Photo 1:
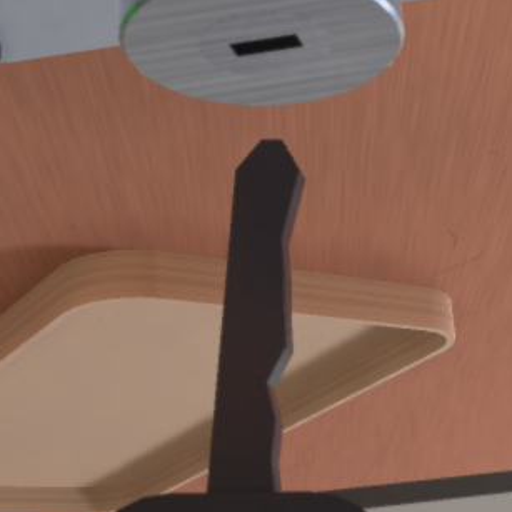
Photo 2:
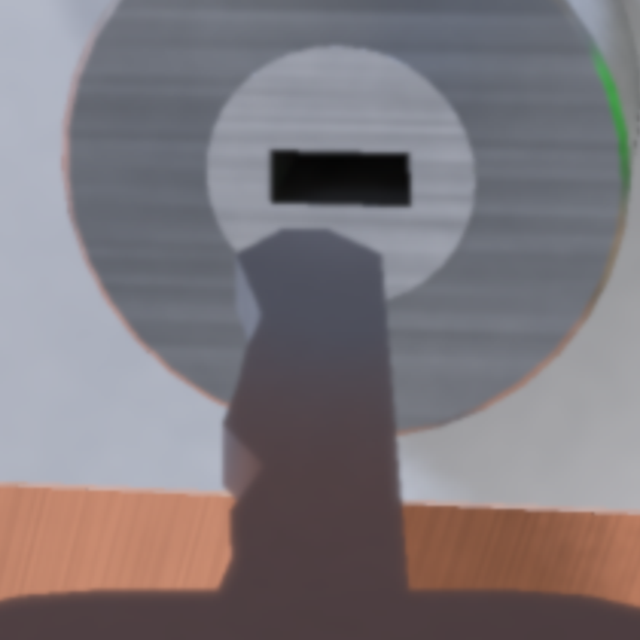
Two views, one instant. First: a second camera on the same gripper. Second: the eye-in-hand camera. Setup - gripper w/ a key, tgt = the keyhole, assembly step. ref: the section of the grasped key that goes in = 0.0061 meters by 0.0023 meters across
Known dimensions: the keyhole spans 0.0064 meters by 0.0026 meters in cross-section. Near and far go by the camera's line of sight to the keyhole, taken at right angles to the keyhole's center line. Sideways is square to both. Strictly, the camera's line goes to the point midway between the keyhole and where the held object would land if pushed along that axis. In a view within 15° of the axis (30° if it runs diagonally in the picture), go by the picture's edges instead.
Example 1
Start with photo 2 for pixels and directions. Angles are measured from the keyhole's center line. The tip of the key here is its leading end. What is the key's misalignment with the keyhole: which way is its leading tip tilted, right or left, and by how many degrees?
Left, 8.2 degrees
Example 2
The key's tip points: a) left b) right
a
